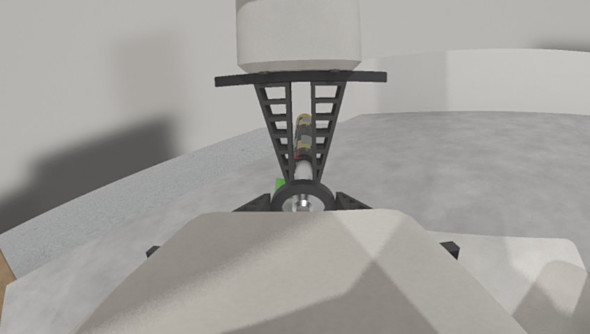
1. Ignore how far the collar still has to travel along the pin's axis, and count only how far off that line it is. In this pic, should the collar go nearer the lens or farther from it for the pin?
Farther

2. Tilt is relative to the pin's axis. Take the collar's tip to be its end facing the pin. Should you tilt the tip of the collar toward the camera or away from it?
away

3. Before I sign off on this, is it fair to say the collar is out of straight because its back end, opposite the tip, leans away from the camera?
Yes

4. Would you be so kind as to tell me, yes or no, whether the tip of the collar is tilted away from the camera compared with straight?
No
